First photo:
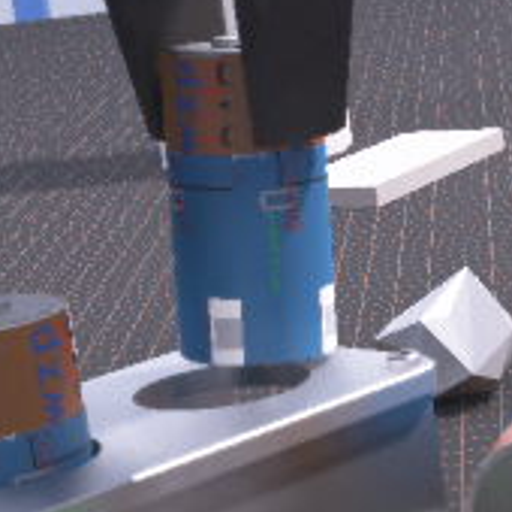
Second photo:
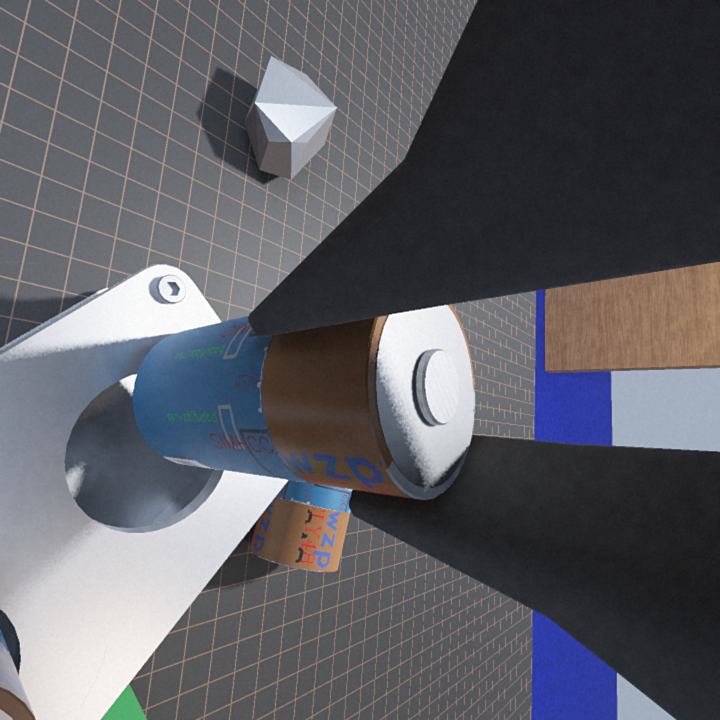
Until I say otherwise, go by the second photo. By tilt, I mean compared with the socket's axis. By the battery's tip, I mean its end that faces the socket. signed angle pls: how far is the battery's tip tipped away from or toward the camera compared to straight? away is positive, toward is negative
-4°

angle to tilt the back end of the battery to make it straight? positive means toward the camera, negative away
+4°

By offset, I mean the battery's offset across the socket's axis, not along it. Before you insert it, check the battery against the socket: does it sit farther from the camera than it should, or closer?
Farther

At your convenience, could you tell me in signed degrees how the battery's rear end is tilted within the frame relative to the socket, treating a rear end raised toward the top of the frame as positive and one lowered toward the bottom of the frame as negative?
+2°

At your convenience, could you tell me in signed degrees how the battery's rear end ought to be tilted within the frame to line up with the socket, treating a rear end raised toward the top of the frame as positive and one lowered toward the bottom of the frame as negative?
-2°

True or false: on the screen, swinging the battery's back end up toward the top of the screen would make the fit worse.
True

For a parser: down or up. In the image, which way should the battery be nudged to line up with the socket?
down

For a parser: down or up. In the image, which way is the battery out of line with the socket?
up

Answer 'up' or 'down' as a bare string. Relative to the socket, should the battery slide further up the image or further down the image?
down
